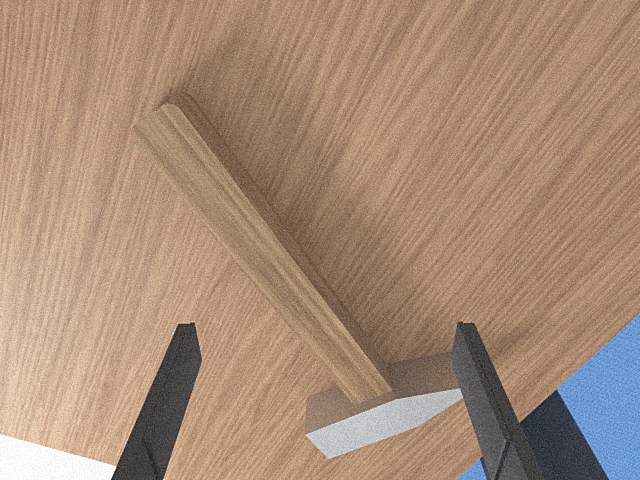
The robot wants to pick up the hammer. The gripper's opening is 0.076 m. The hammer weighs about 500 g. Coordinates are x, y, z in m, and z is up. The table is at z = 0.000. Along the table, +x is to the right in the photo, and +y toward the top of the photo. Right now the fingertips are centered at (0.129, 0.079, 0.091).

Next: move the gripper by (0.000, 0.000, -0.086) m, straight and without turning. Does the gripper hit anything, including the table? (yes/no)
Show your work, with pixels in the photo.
Path of the gripper's tip: (325, 341) to (325, 212)
Height above the table: 0.091 m to 0.005 m
After 0.073 m, a finger hits the hammer at (236, 212).
Answer: yes

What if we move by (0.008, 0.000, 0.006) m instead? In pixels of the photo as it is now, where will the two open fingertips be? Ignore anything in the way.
(222, 355) and (487, 355)

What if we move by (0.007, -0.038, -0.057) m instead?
(255, 316) and (422, 315)

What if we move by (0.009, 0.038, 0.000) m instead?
(214, 229) and (513, 227)

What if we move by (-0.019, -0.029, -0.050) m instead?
(193, 309) and (369, 309)
